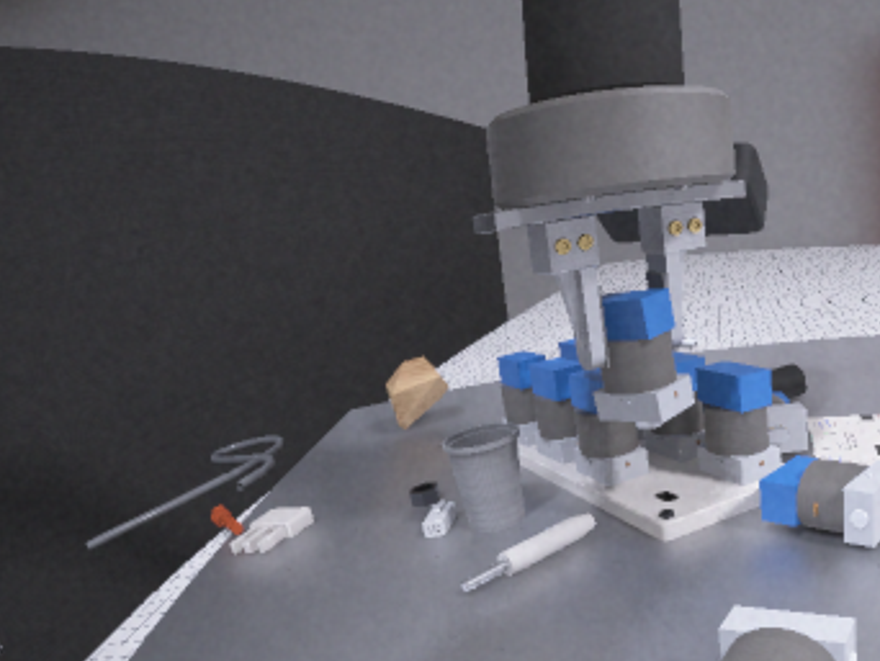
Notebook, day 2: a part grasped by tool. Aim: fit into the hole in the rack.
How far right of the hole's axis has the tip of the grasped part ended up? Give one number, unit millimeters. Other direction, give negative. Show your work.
Leading end at (649, 425), hole at (666, 496)
Gap along the axis ≈ 30.1 mm
Pushed straight in, it lands at (658, 502)
Its miss has a component of 8.3 px left
Scale that way ≈ 2.65 px/mm
Offset = 8.3 / 2.65 = 3.1 mm
Final answer: -3.1
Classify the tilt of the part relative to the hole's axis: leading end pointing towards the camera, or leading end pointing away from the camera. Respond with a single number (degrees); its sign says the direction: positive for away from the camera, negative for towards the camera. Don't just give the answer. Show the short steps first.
If it were straight, the part would be seen about 74° from end-on
It's seen about 71° from end-on
Its upper end leans 74 - 71 = 3° towards the camera, so its leading end points away from the camera
Final answer: 3
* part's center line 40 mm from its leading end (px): (627, 318)
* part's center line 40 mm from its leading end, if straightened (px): (638, 315)
